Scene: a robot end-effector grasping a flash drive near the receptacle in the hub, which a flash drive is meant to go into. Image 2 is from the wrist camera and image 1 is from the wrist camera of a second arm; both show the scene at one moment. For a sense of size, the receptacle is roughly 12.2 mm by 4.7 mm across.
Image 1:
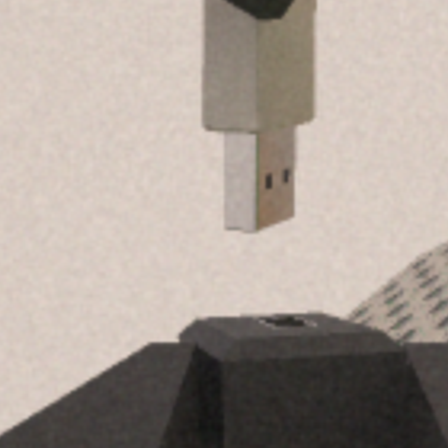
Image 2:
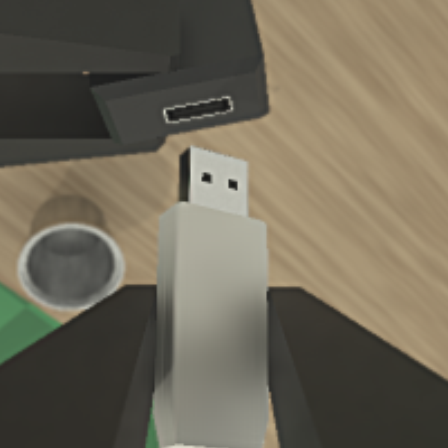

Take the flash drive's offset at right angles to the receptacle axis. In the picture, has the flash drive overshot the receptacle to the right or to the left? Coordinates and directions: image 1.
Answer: It has overshot to the left.
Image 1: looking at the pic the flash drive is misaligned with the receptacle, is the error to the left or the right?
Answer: to the left
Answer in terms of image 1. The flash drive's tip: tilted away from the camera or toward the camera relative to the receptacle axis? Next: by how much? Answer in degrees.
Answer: away, 9°
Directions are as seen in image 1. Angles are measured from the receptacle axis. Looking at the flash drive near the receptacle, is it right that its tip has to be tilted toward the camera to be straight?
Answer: Yes
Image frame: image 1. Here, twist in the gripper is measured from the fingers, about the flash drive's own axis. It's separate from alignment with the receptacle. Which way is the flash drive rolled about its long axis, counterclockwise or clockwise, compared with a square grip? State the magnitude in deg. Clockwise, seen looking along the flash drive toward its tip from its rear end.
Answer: clockwise, 29°
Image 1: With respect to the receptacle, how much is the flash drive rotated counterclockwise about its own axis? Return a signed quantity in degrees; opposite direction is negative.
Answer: -36
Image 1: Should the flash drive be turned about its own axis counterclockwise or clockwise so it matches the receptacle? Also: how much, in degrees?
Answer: counterclockwise, 36°
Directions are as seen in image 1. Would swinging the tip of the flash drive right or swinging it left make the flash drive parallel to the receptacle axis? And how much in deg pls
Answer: right, 2°
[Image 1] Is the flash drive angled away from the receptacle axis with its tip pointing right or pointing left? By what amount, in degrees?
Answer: left, 2°
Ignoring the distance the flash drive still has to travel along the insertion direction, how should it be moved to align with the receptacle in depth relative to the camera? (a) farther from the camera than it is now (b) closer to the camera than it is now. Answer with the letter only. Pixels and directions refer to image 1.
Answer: b
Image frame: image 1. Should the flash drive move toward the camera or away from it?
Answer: toward
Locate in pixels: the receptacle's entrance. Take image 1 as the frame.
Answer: (285, 322)
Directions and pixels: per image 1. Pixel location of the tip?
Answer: (260, 223)
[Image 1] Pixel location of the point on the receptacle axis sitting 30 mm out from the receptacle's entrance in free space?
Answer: (278, 77)
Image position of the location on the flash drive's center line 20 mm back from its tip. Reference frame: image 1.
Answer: (261, 60)
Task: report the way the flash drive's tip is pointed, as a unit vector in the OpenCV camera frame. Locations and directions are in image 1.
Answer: [-0.01, 0.99, 0.17]
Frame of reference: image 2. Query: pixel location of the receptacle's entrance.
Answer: (198, 110)
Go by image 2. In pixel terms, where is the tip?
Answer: (213, 157)
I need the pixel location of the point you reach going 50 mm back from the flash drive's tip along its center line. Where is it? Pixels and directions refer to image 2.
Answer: (211, 433)
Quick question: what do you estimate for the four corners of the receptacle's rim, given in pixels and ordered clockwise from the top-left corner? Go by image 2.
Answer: (164, 109), (228, 97), (231, 110), (168, 122)
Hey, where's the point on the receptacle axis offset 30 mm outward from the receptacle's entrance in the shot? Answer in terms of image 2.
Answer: (223, 254)
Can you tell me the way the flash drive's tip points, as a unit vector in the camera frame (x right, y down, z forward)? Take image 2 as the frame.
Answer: [0.01, -0.91, 0.42]
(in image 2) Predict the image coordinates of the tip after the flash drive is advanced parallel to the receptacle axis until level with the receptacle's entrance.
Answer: (203, 101)
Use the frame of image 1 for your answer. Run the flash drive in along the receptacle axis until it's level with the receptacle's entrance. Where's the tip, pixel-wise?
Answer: (262, 322)
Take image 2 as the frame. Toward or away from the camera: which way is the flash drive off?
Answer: Toward the camera
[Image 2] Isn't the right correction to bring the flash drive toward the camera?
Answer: No
